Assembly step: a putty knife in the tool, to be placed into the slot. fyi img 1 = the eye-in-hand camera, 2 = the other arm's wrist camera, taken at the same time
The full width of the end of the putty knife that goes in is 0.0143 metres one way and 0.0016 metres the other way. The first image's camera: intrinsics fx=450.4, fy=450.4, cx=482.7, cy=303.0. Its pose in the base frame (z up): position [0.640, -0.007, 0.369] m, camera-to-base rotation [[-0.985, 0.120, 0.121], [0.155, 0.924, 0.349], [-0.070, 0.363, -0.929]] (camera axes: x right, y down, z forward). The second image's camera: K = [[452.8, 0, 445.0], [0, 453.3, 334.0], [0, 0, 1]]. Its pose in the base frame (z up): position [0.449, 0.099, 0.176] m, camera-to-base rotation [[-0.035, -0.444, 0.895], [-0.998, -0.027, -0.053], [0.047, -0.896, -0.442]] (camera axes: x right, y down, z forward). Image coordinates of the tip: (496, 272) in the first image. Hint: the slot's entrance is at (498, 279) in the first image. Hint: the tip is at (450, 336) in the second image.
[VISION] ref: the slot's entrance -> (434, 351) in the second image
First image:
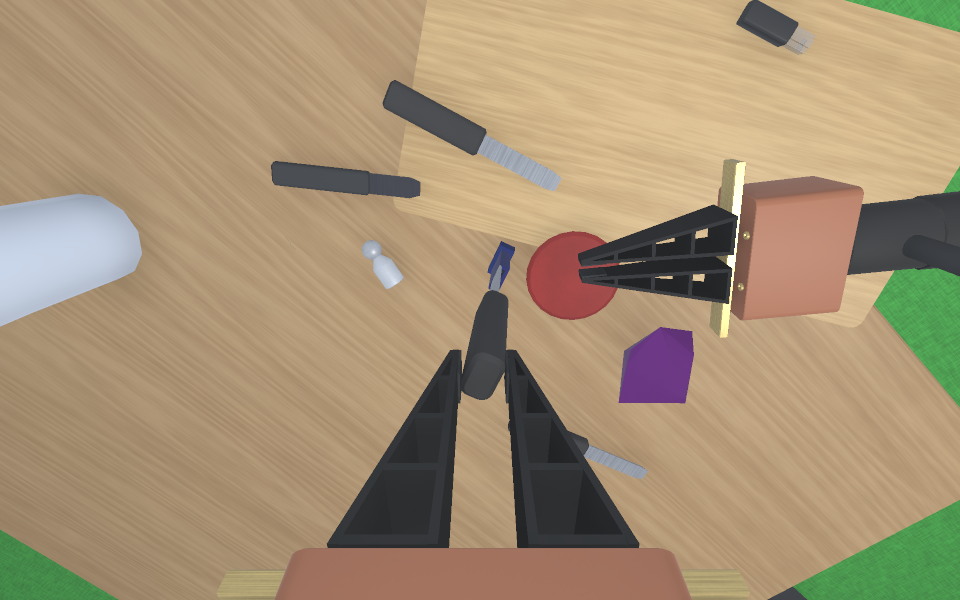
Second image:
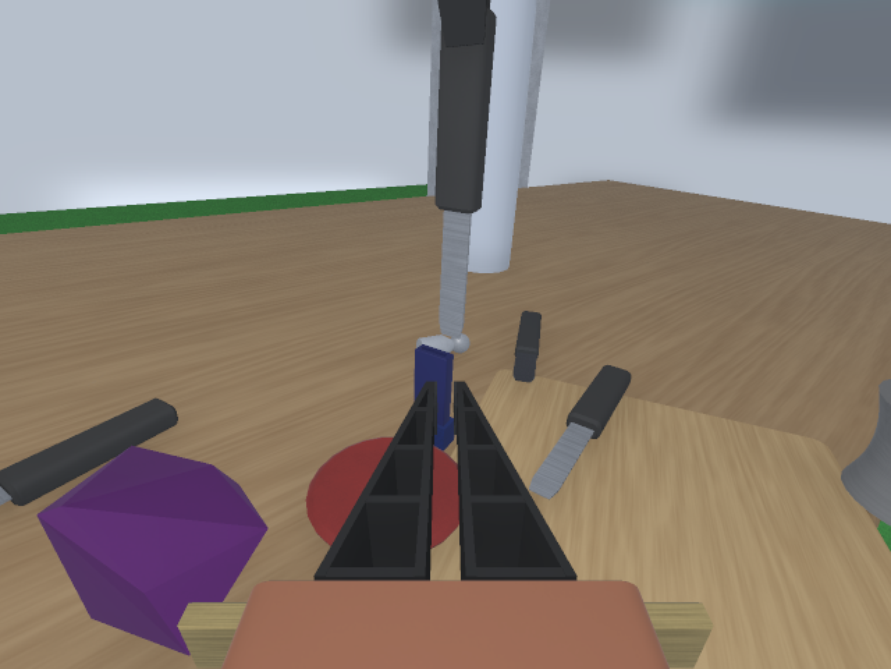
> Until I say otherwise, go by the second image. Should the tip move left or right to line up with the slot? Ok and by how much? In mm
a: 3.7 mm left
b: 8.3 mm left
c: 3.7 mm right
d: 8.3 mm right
b

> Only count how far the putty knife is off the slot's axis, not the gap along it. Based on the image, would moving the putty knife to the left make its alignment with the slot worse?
No

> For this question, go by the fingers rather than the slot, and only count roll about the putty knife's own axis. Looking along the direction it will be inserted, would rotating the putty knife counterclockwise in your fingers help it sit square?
Yes

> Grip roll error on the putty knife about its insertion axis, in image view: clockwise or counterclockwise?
clockwise

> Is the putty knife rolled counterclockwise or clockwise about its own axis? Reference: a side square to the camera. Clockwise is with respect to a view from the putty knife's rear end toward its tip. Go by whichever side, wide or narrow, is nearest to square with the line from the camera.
Clockwise

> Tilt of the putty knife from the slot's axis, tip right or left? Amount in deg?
0.0 degrees
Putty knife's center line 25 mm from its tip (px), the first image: (495, 283)
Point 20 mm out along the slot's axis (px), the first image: (497, 288)
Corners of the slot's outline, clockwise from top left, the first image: (501, 269), (505, 270), (496, 288), (492, 287)
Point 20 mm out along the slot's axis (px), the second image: (435, 318)
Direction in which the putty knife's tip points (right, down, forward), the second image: [-0.05, 0.90, 0.44]
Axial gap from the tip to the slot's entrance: 9.7 mm
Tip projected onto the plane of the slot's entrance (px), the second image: (449, 352)
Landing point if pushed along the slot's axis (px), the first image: (497, 268)

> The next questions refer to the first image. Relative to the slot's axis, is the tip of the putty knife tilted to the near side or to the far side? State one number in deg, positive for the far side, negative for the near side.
0.0
